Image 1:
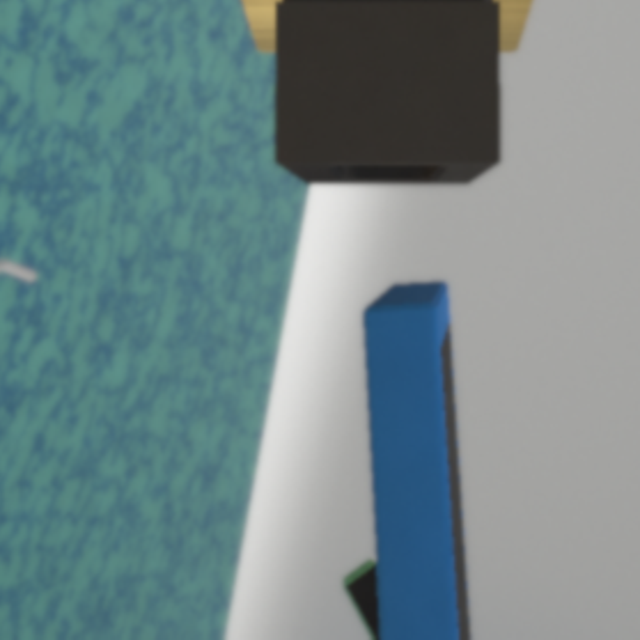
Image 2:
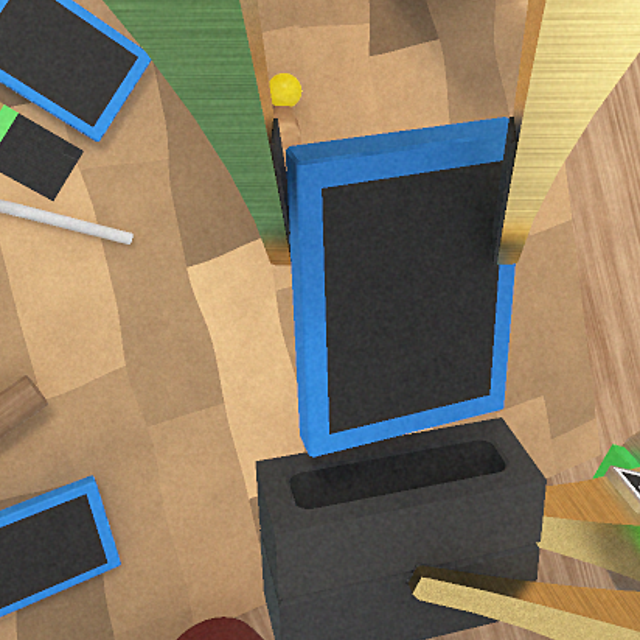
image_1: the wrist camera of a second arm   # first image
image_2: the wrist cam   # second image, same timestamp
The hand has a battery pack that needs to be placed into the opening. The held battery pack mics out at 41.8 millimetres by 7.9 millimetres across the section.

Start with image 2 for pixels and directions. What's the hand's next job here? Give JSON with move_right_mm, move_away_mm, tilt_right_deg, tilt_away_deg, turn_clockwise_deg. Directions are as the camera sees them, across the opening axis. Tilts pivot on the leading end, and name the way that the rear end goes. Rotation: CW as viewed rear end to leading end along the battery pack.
{"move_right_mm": -0.8, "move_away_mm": 2.6, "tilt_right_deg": 0, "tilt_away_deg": 4, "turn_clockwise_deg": 4}
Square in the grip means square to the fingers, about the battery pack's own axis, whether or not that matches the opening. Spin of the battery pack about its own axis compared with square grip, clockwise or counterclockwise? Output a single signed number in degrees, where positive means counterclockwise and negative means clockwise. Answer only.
22
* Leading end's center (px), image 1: [410, 292]
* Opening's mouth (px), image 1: [387, 175]
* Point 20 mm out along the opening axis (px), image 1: [387, 344]
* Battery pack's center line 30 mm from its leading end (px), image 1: [425, 553]
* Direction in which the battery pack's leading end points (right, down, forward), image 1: [-0.06, -0.99, 0.14]
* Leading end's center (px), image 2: [404, 422]
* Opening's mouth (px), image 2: [399, 470]
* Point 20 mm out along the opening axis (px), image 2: [400, 389]
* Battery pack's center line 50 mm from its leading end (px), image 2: [408, 195]
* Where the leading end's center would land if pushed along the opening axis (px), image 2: [403, 478]
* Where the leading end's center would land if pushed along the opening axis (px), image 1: [409, 175]
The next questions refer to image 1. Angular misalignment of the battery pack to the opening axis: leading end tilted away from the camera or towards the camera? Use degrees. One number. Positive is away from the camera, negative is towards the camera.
-1
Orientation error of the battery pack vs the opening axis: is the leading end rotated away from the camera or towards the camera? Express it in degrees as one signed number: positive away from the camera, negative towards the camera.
-1
